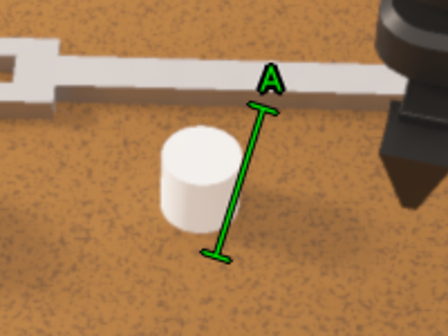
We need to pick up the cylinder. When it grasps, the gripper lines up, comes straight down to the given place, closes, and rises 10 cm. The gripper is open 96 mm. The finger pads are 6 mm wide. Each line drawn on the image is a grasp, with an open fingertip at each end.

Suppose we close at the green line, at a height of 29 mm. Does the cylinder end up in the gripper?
No.
